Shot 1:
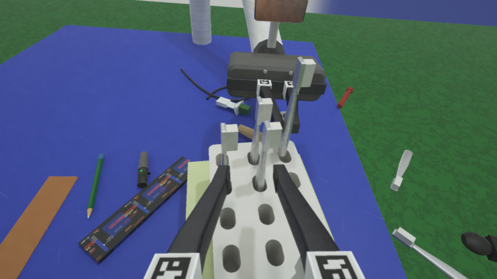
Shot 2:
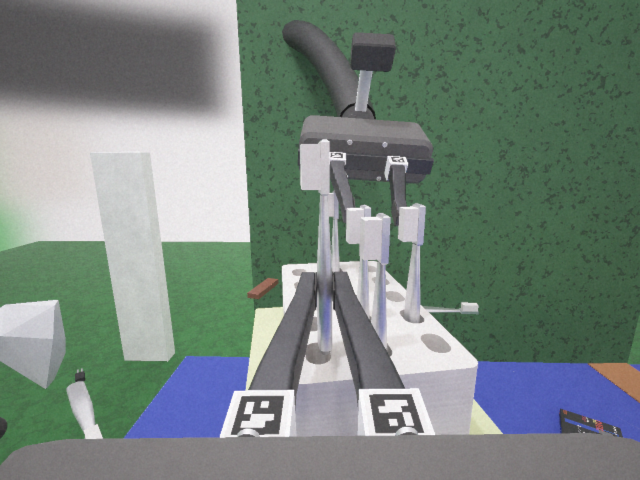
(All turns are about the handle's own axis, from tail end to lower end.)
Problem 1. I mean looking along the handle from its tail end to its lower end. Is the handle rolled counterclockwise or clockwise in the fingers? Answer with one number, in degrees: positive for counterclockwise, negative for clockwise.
8
